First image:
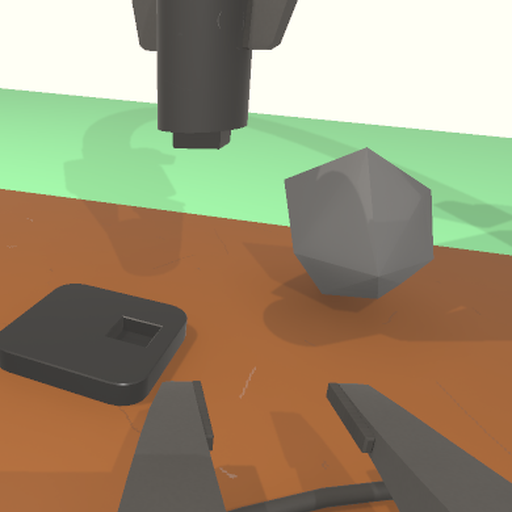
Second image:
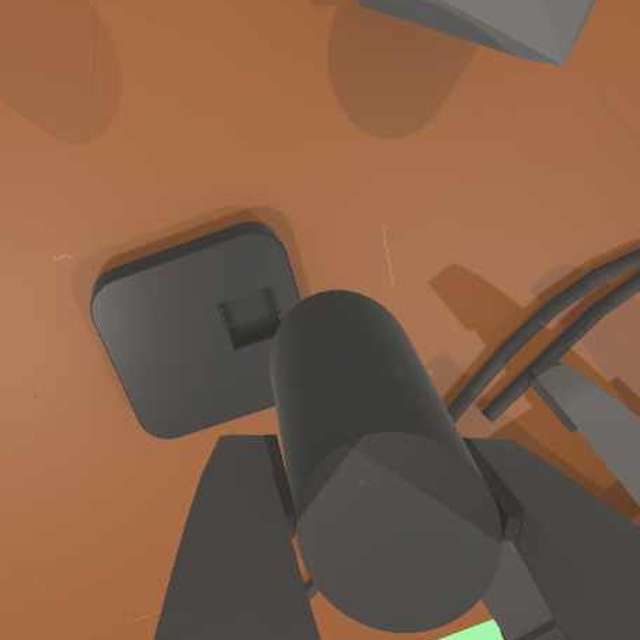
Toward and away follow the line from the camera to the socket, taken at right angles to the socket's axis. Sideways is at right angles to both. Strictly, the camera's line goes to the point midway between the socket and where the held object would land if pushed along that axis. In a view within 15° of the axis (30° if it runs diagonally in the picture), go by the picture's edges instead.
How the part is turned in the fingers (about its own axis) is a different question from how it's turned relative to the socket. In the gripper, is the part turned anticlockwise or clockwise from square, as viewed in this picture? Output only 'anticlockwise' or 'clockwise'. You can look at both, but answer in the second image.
anticlockwise

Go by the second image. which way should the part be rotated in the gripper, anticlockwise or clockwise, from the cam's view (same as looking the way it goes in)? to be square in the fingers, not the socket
clockwise

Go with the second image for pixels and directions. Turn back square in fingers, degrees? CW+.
+22°

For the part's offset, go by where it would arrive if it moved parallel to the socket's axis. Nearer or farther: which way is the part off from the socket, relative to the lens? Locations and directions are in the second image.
Nearer

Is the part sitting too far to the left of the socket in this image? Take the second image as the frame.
No

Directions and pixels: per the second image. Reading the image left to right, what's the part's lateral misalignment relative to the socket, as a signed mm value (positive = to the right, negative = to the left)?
+15.1 mm

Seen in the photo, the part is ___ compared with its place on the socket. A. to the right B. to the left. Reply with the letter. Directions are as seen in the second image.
A

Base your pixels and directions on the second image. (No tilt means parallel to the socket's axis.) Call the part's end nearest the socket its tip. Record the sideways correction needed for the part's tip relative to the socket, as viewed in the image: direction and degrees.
Left, 5°

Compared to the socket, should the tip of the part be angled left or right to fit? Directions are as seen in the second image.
Left.

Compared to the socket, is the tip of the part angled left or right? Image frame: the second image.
Right.
